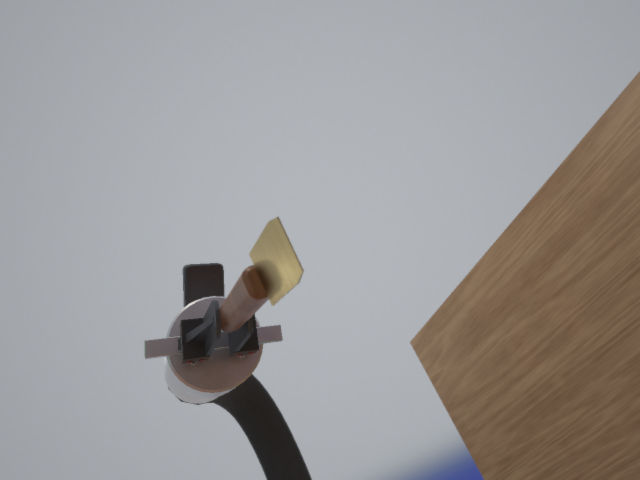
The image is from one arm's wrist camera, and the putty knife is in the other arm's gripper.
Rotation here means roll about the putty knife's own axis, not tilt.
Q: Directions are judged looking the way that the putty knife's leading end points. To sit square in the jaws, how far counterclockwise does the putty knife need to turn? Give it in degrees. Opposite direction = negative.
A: 17
